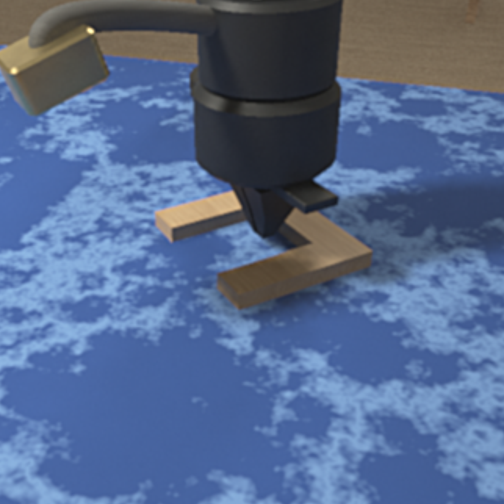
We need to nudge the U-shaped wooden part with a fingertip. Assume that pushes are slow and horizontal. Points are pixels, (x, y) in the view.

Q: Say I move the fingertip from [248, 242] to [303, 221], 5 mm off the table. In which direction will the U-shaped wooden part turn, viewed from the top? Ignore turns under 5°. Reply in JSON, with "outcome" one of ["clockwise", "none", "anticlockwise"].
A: {"outcome": "none"}
